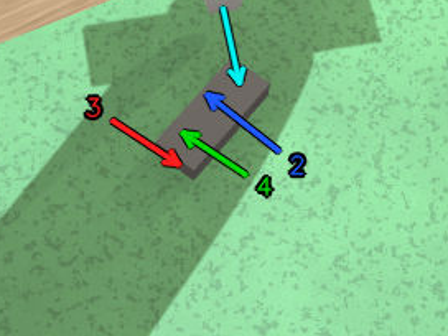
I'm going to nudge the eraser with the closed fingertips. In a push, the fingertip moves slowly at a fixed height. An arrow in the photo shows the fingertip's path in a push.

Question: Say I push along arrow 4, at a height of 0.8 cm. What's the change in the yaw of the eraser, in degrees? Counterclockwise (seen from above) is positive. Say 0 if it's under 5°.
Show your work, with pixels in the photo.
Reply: The push goes from [245, 174] to [183, 133].
In the photo, it goes mostly left.
The center of mass is at [213, 117].
The push's line passes below the center of mass.
Pushing left, below the center of mass, turns it clockwise.
Answer: -35
